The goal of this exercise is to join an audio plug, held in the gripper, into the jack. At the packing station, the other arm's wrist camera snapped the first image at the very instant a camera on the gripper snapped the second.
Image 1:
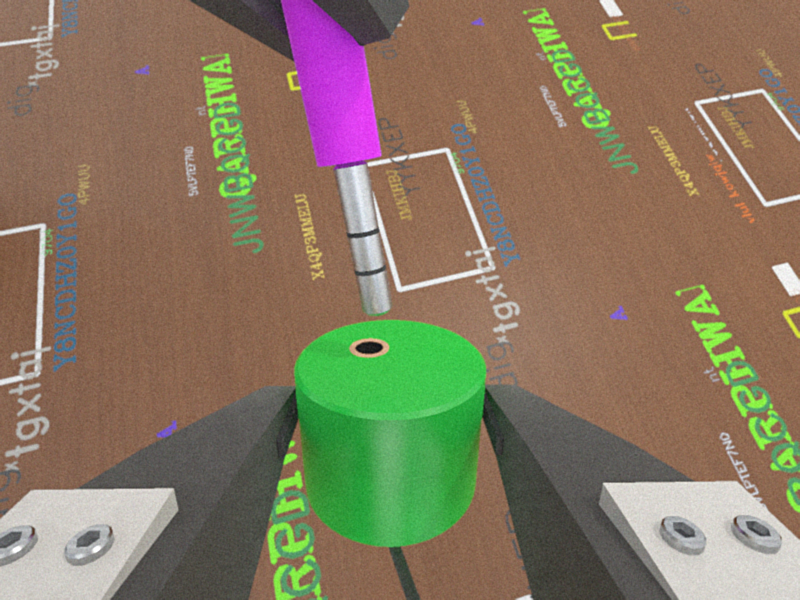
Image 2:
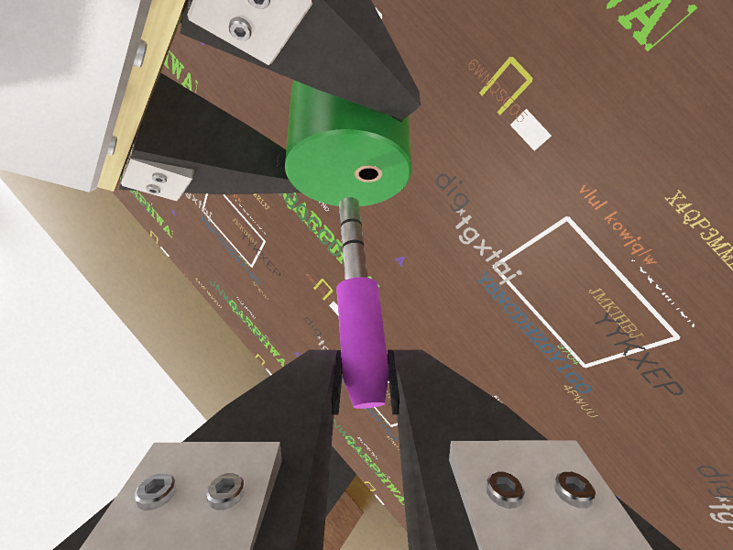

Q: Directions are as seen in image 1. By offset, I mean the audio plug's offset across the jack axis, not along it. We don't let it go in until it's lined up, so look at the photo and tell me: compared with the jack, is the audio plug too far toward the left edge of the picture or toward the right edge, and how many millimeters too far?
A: Toward the right edge, 2.1 mm
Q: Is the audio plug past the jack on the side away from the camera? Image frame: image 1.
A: No
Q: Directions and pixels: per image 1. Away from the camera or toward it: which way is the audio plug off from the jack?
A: toward
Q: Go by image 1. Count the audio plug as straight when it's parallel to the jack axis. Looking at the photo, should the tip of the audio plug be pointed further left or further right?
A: It should be pointed further left.
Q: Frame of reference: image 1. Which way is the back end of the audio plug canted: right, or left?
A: It's canted left.
